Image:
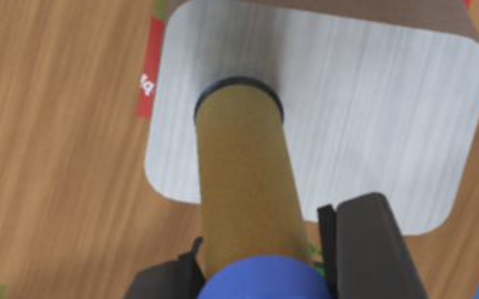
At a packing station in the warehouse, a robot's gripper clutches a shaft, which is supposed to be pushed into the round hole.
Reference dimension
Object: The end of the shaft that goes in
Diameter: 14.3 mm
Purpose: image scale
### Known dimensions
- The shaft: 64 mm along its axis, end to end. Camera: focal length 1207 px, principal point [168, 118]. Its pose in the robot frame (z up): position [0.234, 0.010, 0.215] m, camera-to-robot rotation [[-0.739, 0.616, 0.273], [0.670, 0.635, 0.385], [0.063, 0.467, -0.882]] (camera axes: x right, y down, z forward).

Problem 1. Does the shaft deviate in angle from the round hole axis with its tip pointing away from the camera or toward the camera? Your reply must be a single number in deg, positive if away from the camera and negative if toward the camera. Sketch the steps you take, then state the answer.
If it were straight, the shaft would be seen about 27° from end-on
It's seen about 26° from end-on
Its rear end leans 27 - 26 = 1° toward the camera, so its tip points away from the camera
=> 1

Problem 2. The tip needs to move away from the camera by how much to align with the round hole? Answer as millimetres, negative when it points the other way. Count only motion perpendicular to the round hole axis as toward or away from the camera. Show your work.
Tip at [238, 124], round hole at [238, 117]
Gap along the axis ≈ 3.0 mm
Pushed straight in, it lands at [238, 115]
Its miss has a component of 1.4 px toward the camera
Scale that way ≈ 5.29 px/mm
Offset = 1.4 / 5.29 = 0.3 mm
=> 0.3

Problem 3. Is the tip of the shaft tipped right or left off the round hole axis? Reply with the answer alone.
Left

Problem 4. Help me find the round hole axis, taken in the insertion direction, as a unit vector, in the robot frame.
[-0.07, 0.09, -0.99]

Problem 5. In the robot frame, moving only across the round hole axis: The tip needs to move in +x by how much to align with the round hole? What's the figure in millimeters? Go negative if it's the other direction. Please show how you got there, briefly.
Move right ≈ 0.1 mm, along [-0.76, 0.64, 0.11]
Move away from the camera ≈ 0.3 mm, along [0.64, 0.76, 0.02]
x: 0.1 × -0.76 + 0.3 × 0.64 = 0.1 mm
=> 0.1

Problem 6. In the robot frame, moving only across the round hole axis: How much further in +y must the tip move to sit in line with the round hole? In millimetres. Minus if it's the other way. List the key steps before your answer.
Move right ≈ 0.1 mm, along [-0.76, 0.64, 0.11]
Move away from the camera ≈ 0.3 mm, along [0.64, 0.76, 0.02]
y: 0.1 × 0.64 + 0.3 × 0.76 = 0.3 mm
=> 0.3

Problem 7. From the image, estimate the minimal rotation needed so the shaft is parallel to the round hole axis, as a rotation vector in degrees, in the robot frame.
[1, 3, 0]
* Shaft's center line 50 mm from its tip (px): [262, 292]
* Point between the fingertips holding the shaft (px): [261, 245]
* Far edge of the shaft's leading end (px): [238, 162]
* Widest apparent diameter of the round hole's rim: 91 px
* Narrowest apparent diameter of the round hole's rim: 80 px
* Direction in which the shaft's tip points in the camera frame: [-0.01, -0.43, 0.90]
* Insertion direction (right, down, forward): [0.05, -0.45, 0.89]
